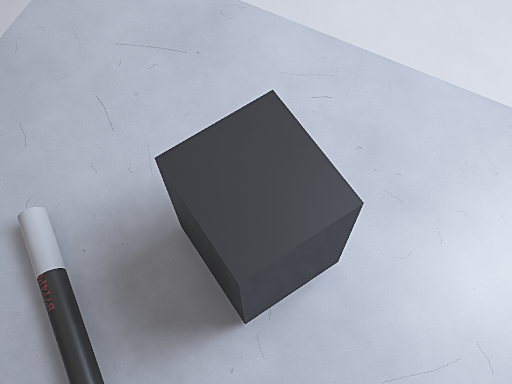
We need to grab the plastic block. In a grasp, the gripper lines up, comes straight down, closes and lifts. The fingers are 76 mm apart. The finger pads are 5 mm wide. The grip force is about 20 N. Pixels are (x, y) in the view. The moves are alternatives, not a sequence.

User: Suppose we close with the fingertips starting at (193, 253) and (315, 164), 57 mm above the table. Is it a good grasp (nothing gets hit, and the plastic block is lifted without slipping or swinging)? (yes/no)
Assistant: yes

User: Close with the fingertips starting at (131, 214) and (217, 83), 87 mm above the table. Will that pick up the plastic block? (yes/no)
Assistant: no

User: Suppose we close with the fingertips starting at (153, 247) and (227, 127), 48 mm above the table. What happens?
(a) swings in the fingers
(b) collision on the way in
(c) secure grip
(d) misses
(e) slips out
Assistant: e

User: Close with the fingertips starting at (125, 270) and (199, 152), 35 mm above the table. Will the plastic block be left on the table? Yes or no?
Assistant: Yes

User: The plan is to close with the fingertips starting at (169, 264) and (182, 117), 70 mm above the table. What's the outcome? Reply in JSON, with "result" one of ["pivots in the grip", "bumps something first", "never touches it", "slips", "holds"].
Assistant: {"result": "slips"}

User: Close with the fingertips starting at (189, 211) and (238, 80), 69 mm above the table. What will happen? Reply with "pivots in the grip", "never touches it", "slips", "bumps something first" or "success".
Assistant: bumps something first

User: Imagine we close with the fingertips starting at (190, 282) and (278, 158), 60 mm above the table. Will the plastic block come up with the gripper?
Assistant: No.

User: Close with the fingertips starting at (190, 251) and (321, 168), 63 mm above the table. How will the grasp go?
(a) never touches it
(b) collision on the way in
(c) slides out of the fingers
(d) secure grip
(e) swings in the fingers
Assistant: d

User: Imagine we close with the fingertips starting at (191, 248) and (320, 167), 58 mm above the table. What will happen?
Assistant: It's held firmly, and lifts cleanly.

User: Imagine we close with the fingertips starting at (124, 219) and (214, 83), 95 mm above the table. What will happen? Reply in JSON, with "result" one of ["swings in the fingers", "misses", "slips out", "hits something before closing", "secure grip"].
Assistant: {"result": "misses"}

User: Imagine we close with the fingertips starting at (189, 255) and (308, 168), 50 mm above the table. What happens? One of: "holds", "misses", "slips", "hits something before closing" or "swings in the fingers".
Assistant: holds

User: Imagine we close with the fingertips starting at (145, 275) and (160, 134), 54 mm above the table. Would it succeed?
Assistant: No

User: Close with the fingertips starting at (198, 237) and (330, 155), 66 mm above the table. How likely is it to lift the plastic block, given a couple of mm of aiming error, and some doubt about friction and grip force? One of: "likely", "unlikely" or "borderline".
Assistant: borderline
